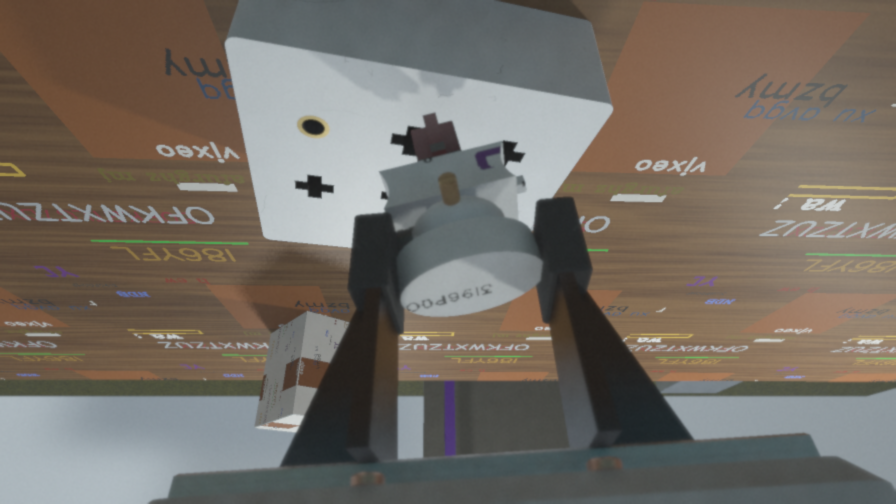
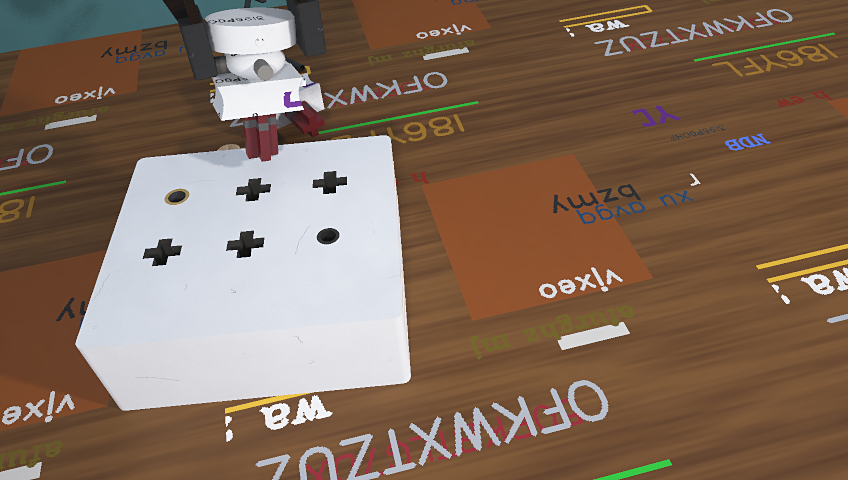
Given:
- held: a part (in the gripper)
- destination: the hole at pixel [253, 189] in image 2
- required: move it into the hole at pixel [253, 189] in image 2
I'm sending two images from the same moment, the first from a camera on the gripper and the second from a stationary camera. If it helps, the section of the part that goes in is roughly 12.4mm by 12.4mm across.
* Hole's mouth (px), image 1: x=412, y=141
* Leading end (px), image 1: x=432, y=130
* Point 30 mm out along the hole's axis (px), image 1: x=410, y=219
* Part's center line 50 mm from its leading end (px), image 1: x=467, y=264
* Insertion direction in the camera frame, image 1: [-0.01, -0.87, 0.49]
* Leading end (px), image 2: x=262, y=154
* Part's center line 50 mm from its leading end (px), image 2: x=252, y=33
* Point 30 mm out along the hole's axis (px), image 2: x=234, y=129
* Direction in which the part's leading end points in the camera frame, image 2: [-0.05, 0.83, 0.56]
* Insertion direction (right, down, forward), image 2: [0.06, 0.70, 0.71]
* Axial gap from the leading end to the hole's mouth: 6.8 mm
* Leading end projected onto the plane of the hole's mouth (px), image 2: x=266, y=167
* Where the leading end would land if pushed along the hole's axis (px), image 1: x=432, y=113
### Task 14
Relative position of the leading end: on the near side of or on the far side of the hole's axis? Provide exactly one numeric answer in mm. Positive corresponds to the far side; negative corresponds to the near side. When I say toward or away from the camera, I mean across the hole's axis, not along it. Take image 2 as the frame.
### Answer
11.8
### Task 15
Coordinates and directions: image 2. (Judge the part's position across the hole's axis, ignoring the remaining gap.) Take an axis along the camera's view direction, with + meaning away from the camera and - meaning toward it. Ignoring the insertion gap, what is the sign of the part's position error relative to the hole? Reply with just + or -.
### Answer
+
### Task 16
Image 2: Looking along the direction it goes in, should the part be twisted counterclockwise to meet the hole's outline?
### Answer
No.
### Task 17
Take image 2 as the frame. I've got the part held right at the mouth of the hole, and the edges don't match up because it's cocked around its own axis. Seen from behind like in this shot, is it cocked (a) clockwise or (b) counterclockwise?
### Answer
b
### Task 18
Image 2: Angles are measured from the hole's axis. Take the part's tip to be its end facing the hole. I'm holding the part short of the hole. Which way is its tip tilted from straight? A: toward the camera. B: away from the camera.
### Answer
A
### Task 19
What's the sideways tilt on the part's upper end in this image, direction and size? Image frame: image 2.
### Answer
Right, 10°
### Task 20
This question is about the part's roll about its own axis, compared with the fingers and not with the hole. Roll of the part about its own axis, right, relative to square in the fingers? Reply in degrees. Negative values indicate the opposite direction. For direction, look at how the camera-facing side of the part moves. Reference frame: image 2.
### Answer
4
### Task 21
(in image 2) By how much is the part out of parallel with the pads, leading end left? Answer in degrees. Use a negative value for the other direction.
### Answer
8
